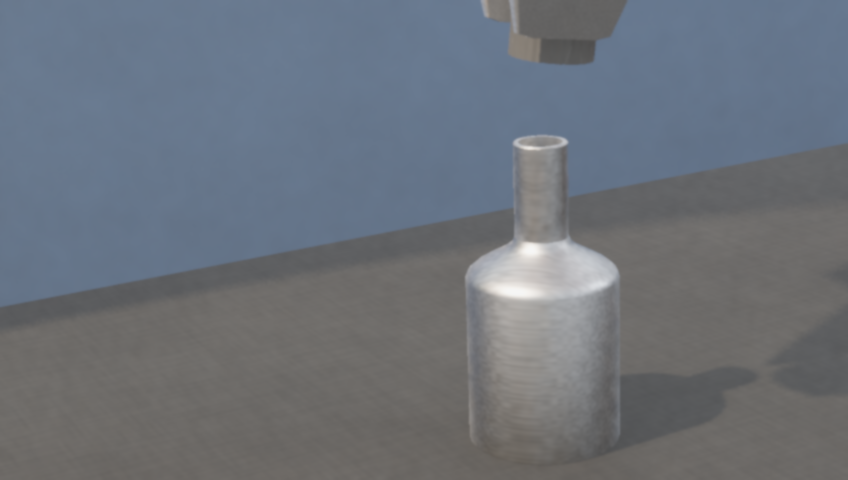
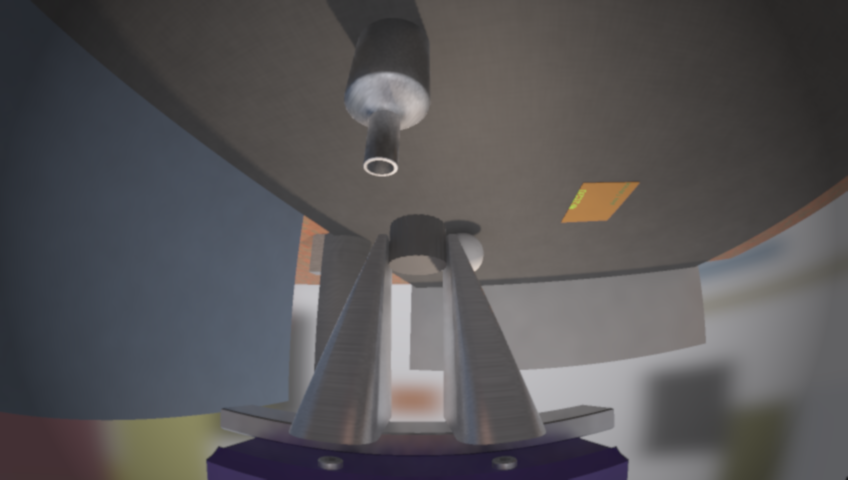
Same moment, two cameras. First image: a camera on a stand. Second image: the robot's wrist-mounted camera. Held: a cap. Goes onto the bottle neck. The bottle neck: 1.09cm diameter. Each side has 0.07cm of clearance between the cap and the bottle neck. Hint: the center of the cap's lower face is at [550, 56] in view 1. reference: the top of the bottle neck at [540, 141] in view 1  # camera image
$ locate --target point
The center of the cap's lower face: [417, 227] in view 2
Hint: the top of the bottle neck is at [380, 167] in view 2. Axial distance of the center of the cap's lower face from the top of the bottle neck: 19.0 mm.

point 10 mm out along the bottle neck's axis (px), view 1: [539, 91]
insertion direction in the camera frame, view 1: [0.04, 0.96, 0.29]
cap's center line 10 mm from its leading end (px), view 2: [417, 259]
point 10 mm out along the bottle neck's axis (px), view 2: [378, 196]
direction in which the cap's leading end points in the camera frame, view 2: [0.00, -0.91, 0.42]
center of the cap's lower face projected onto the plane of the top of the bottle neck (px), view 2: [419, 170]
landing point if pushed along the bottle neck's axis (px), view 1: [552, 156]
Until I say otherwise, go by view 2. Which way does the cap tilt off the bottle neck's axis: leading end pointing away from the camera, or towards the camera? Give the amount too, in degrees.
away, 6°
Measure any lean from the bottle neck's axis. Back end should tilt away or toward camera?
away
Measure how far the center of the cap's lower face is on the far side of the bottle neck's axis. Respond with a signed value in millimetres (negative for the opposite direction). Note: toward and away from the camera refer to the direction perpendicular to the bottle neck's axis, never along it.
1
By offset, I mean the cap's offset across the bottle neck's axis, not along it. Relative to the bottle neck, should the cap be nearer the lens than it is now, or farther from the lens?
Nearer
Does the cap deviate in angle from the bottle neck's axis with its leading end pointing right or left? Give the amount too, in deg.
left, 1°
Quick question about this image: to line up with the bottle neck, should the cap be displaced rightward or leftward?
It should be displaced leftward.
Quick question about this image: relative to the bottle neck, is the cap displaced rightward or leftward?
It's displaced rightward.
